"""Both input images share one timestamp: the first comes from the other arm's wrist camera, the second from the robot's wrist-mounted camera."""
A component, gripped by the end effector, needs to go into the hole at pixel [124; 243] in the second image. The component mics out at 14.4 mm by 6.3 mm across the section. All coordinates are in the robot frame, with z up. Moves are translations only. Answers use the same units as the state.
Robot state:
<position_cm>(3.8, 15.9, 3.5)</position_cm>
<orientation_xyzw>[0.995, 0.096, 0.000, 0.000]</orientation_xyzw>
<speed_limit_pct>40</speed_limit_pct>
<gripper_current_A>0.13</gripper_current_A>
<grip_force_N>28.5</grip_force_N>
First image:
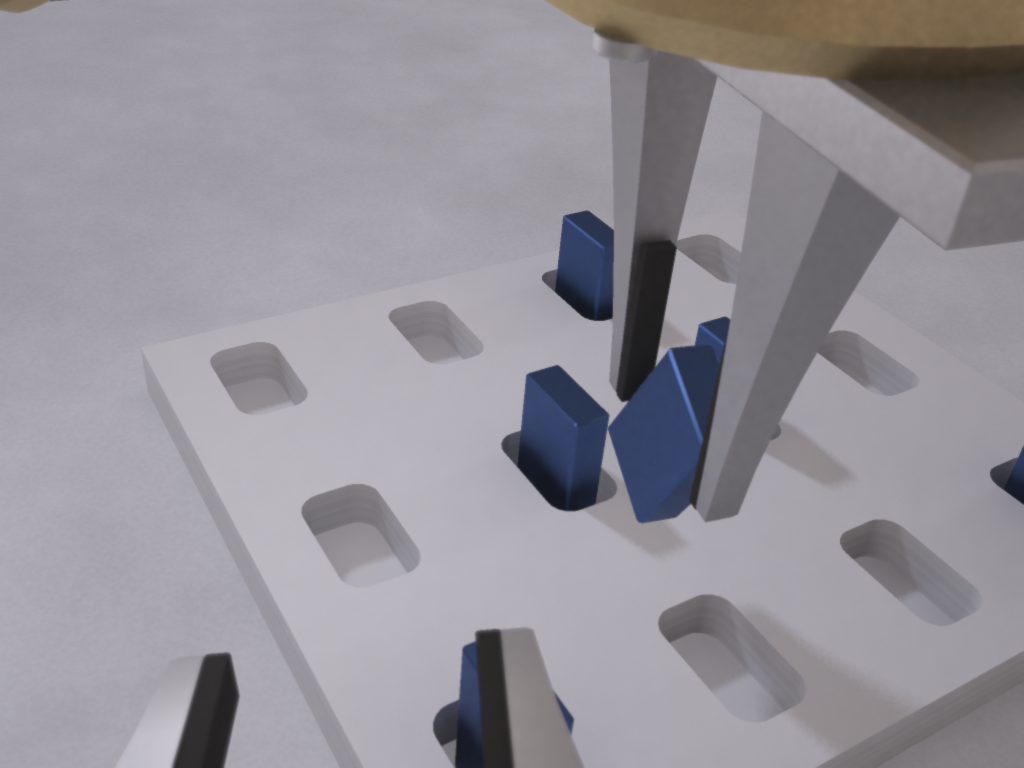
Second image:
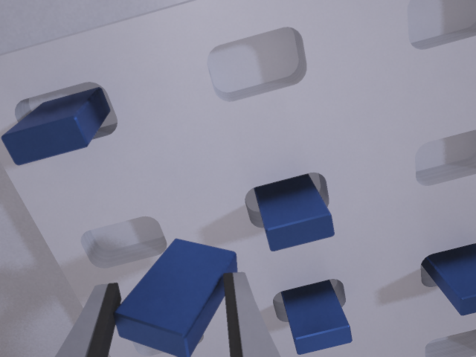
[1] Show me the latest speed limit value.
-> 40%
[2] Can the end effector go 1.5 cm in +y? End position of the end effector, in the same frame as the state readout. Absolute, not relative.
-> (3.8, 17.4, 3.5)
